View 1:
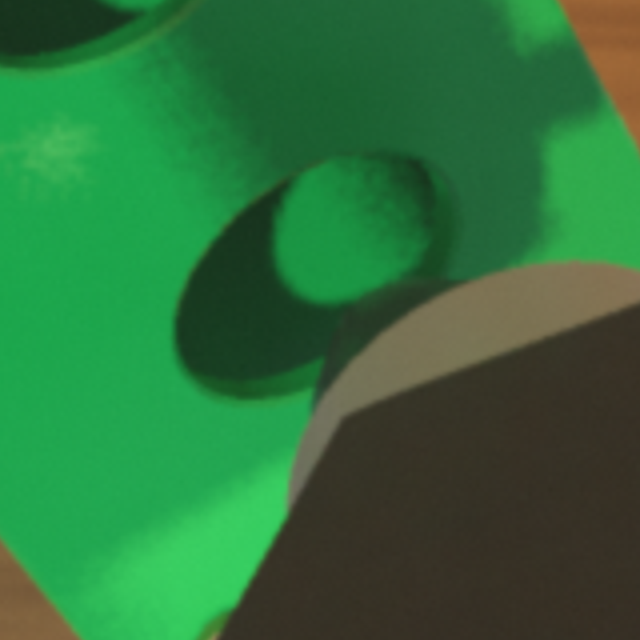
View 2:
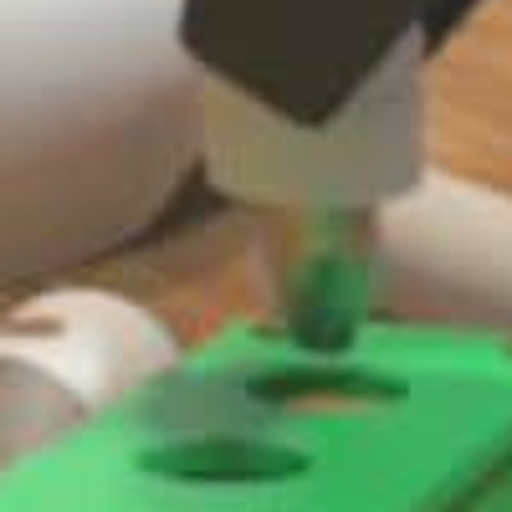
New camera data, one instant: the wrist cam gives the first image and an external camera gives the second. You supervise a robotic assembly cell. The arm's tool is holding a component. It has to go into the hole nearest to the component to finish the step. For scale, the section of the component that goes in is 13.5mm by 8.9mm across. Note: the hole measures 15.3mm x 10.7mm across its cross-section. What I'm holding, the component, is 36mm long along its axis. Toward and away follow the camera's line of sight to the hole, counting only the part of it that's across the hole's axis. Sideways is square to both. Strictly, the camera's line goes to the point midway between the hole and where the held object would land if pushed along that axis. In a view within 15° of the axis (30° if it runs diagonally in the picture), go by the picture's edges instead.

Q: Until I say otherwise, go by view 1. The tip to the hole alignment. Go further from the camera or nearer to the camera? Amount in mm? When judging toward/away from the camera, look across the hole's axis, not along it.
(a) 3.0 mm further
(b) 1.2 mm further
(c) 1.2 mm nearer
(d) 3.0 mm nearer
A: d
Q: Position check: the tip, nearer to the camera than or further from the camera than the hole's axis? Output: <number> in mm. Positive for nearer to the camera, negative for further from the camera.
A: -3.0
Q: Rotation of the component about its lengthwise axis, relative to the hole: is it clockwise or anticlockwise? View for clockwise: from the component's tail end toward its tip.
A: clockwise
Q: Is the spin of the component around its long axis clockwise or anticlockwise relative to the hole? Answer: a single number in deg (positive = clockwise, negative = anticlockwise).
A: 21
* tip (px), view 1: [398, 320]
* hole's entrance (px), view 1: [321, 278]
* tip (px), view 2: [320, 345]
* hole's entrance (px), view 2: [326, 387]
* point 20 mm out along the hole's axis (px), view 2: [314, 167]
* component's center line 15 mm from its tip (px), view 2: [315, 183]
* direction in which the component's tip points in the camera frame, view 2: [0.04, 0.94, 0.35]
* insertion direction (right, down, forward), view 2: [0.07, 0.95, 0.32]
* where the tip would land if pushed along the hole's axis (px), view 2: [322, 377]
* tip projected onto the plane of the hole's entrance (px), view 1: [375, 299]
